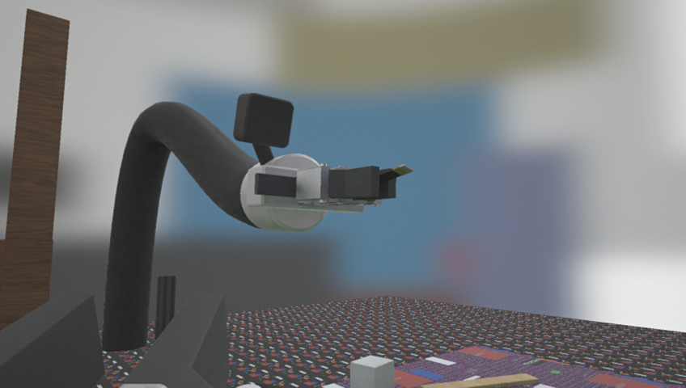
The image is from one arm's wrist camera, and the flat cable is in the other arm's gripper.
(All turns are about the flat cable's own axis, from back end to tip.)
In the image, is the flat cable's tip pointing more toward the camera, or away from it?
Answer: toward

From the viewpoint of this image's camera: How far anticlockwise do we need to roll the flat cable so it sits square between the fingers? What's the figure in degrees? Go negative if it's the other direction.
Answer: 19

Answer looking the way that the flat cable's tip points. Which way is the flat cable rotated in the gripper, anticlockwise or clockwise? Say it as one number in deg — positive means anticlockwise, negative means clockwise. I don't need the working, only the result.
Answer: 19

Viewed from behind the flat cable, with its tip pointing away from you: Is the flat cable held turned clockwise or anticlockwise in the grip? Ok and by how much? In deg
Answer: anticlockwise, 19°
